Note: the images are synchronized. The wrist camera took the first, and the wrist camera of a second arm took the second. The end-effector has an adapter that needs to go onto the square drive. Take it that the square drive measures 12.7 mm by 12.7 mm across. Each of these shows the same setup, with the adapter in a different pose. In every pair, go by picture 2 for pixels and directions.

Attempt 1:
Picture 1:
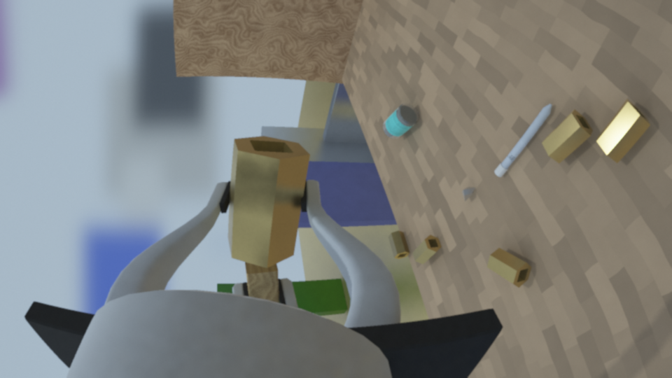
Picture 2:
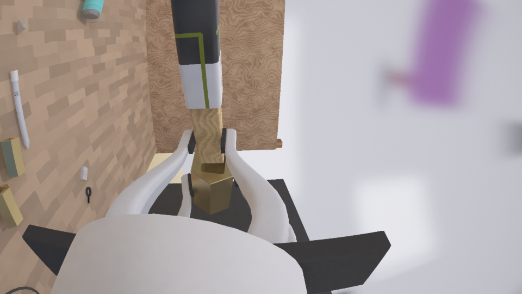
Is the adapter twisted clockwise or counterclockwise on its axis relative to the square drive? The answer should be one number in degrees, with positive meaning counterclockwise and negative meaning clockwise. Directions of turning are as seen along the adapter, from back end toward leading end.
4
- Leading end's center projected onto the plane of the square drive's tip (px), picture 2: (212, 154)

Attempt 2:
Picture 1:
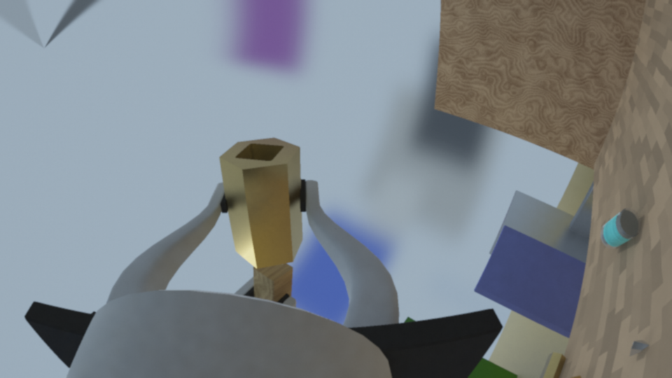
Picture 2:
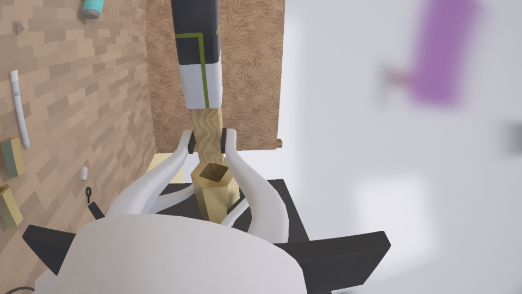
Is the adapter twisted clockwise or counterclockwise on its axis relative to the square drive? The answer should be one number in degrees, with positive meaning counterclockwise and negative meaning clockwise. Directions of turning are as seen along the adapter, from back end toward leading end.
25
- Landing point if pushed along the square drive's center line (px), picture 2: (211, 157)

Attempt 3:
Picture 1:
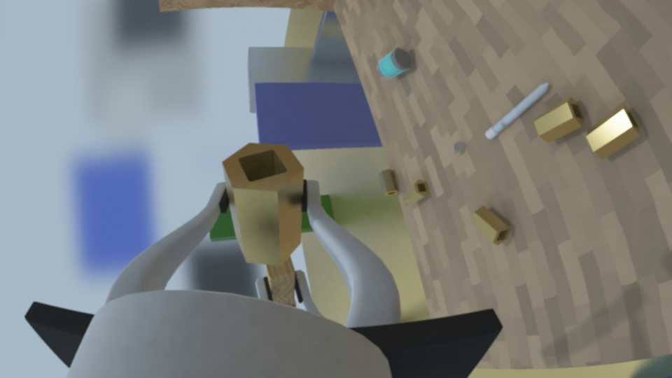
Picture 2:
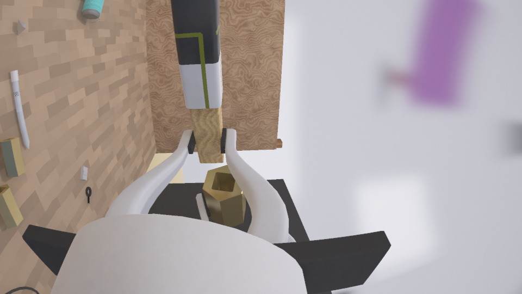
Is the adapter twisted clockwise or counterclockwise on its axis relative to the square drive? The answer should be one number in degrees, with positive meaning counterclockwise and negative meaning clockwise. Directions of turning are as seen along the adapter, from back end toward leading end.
10
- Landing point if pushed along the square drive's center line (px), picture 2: (221, 157)
